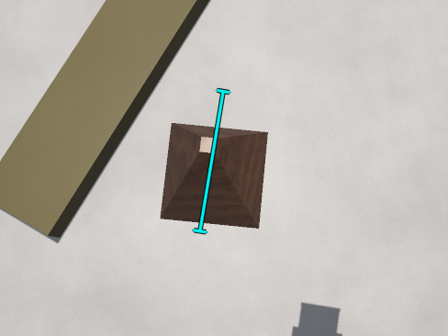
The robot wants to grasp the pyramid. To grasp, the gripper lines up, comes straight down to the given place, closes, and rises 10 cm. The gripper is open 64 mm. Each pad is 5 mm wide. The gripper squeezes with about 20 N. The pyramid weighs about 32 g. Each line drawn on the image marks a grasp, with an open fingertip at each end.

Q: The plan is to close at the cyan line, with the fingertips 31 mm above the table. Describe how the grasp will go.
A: It's held firmly, and lifts cleanly.
